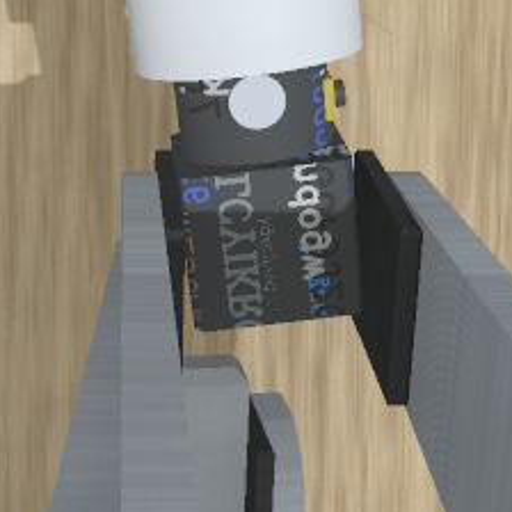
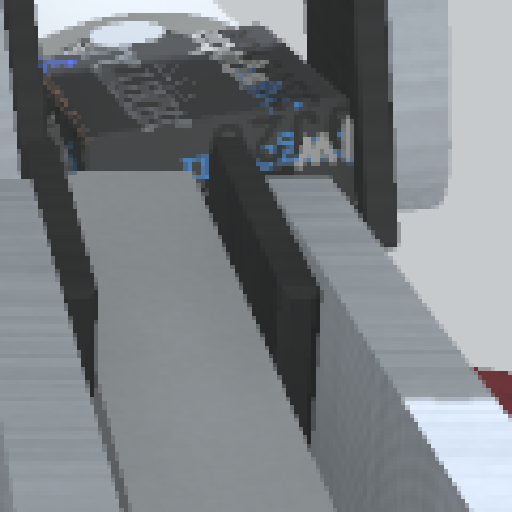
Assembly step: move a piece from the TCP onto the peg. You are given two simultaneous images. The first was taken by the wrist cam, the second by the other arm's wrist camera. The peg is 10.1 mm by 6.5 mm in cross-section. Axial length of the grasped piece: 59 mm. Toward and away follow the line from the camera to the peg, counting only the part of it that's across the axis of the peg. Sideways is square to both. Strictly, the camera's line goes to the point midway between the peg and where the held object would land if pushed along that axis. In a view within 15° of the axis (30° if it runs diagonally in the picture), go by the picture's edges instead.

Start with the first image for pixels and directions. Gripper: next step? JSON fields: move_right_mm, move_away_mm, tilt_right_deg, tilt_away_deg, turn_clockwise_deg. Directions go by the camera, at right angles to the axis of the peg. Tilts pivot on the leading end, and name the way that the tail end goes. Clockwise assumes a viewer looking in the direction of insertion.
{"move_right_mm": -8.0, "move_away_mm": -6.0, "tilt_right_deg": 8, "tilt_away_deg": 1, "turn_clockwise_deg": -7}

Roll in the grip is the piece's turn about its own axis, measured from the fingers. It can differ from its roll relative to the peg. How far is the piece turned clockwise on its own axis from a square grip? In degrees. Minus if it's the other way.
0

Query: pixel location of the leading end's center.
[271, 293]

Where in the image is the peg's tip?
[204, 361]

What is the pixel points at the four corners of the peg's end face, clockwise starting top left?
[175, 357], [228, 353], [234, 366], [179, 369]

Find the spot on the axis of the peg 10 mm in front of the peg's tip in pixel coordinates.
[206, 288]

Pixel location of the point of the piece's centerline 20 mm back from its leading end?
[256, 145]

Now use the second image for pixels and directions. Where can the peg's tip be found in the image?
[115, 206]

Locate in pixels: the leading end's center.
[226, 222]

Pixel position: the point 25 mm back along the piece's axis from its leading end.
[141, 119]

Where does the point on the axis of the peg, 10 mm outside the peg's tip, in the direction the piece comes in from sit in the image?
[100, 159]

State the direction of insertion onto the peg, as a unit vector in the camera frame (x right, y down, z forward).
[0.00, 0.31, -0.95]

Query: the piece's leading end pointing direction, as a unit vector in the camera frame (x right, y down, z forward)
[0.13, 0.30, -0.94]

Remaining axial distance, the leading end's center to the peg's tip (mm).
7 mm

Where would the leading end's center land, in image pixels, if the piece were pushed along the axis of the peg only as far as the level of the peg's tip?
[242, 257]

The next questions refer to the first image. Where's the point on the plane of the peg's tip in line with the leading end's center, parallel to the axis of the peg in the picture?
[269, 342]

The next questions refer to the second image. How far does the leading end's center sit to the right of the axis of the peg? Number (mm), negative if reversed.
+7

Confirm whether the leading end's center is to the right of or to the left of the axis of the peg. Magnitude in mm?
7 mm right

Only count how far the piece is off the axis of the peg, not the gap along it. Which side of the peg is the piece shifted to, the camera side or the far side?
The far side, 7 mm.
